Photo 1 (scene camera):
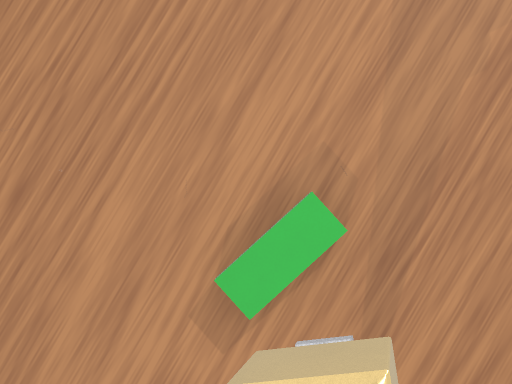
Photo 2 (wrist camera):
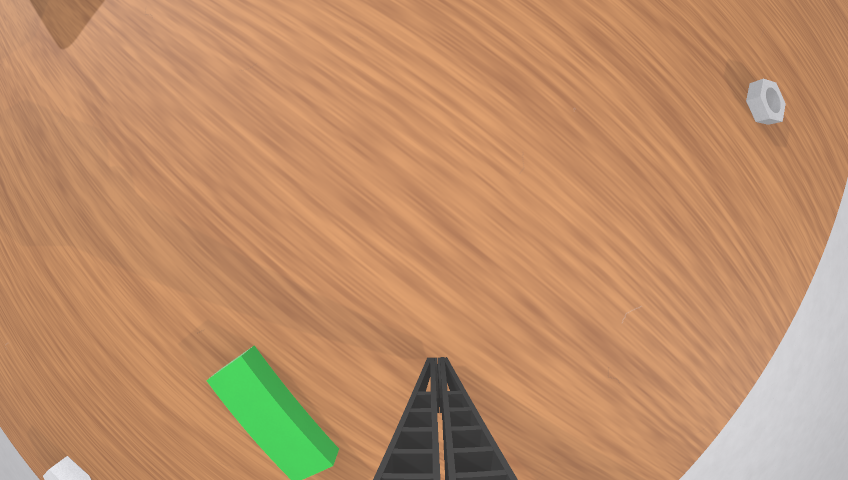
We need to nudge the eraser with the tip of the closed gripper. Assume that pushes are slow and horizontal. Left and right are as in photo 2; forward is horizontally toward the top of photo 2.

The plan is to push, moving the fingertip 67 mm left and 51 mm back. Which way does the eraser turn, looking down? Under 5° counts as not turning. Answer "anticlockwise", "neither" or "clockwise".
clockwise

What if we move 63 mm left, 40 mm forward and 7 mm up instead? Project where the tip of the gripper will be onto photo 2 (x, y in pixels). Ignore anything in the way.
(250, 252)

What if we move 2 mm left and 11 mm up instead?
(431, 378)
